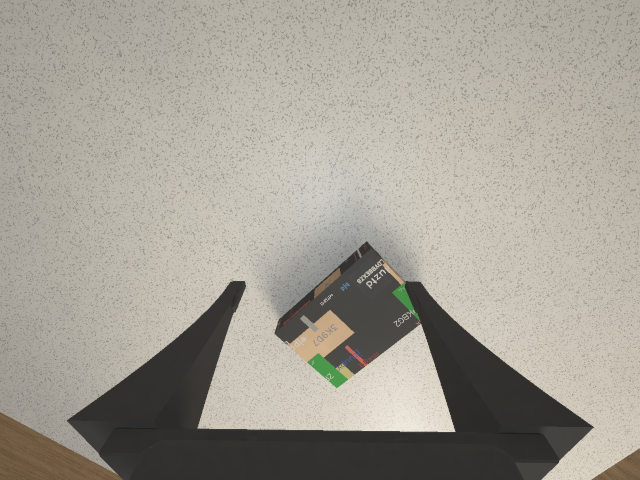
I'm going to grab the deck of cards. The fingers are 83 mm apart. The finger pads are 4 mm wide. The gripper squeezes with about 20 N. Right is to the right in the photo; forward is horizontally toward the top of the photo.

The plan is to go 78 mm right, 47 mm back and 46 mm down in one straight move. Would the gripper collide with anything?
Yes.
